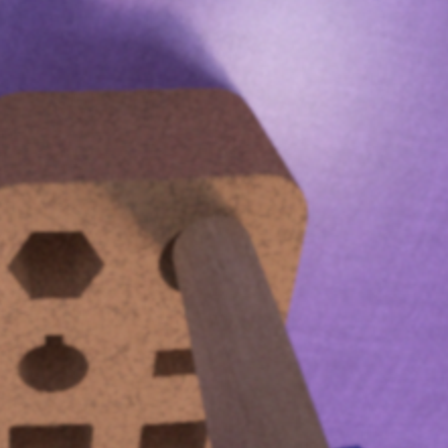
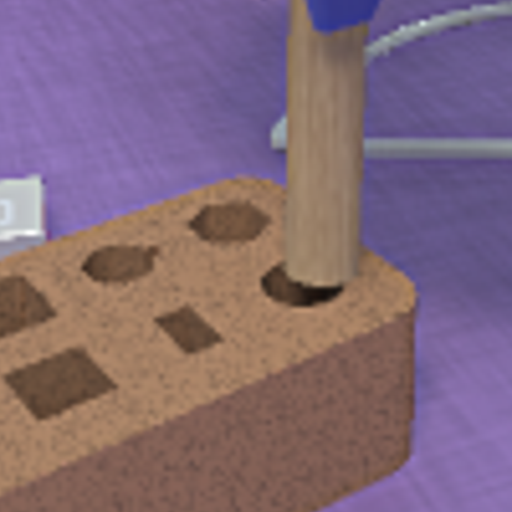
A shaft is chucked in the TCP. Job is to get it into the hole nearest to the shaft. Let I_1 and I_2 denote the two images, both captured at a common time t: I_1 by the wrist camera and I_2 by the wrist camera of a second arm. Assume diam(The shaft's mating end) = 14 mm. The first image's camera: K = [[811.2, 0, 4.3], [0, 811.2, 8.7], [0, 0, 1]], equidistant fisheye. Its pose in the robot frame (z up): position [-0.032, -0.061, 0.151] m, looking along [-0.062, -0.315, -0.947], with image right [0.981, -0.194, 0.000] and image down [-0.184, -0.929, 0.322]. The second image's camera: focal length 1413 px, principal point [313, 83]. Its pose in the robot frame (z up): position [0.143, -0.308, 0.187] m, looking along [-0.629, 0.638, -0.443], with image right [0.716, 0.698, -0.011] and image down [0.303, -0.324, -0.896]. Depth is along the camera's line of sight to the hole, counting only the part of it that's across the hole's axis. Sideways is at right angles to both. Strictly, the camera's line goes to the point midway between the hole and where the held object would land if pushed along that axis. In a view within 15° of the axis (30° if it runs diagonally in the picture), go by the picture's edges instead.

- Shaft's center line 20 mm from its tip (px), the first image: [232, 316]
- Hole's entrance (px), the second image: [303, 282]
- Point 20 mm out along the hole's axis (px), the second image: [302, 190]
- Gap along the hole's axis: 2 mm
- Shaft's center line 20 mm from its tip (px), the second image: [324, 170]
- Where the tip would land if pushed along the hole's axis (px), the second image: [321, 278]
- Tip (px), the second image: [321, 268]
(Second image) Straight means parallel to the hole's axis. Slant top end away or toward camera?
toward
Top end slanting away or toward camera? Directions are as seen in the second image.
away
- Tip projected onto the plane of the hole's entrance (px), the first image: [210, 244]
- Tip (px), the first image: [212, 251]
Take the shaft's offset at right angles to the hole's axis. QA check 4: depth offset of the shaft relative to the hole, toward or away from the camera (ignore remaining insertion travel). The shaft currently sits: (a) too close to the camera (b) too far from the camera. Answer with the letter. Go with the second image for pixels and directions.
b
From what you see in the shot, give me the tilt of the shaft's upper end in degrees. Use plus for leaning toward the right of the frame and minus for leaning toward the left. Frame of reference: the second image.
2°
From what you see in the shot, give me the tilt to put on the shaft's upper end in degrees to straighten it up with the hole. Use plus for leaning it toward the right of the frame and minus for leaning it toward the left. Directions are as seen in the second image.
-2°
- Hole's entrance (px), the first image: [202, 260]
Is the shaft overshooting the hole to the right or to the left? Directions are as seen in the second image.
right
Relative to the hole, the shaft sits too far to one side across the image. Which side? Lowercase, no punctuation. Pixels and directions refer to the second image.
right
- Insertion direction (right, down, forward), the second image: [0.01, 0.90, 0.44]
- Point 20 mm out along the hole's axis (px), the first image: [227, 333]
